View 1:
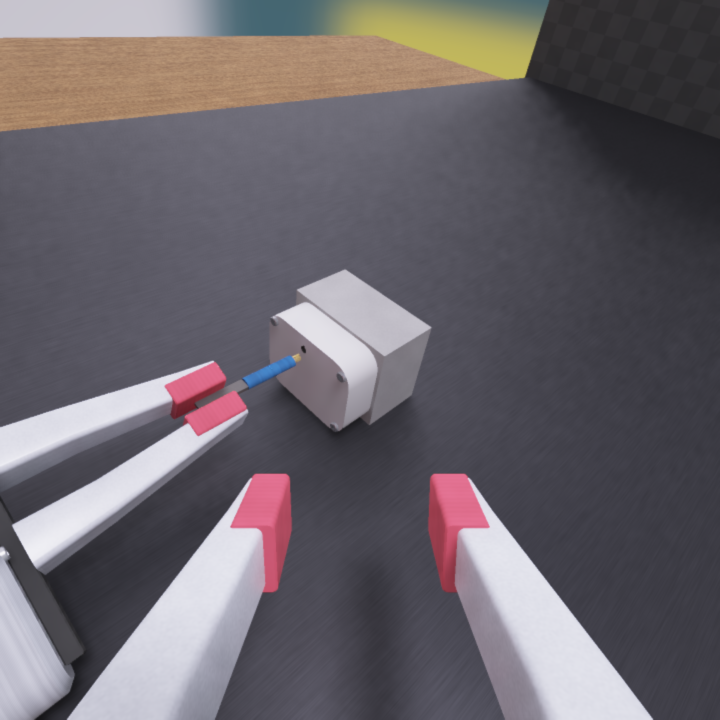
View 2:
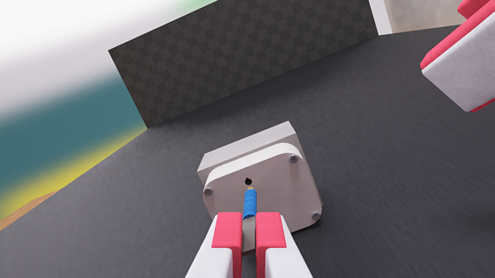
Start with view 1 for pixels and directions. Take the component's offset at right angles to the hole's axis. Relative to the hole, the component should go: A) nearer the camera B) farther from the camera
A
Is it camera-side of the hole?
No.
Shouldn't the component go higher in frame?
Yes
